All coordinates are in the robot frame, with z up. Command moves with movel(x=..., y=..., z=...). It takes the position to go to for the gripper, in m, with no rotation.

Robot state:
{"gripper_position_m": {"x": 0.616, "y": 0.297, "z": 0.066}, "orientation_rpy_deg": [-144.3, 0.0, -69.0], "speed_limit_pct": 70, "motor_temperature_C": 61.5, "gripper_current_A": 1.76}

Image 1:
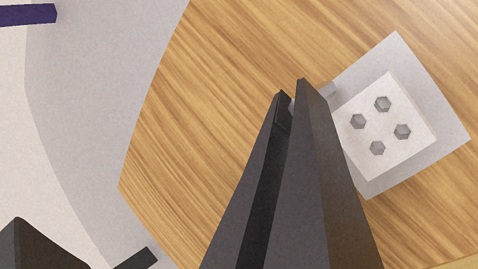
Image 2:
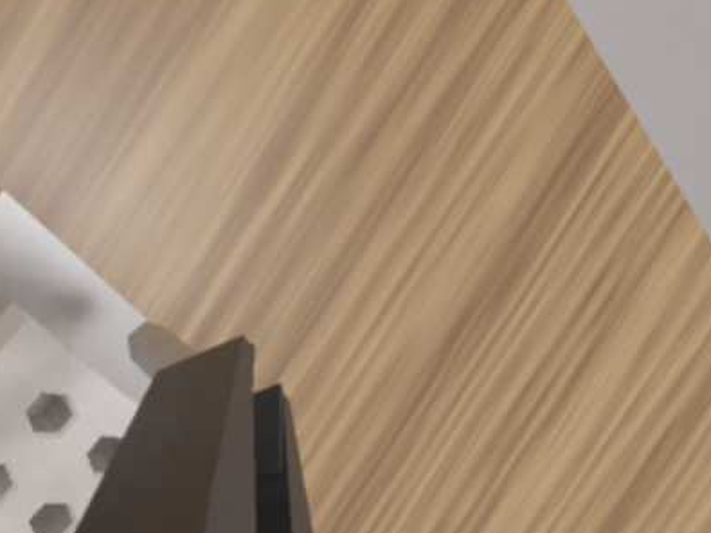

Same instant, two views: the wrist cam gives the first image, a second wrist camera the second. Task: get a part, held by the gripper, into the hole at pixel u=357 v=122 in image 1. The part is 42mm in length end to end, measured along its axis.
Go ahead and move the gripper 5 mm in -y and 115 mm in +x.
movel(x=0.731, y=0.292, z=0.066)
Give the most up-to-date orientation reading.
[-144.3, 0.0, -69.0]
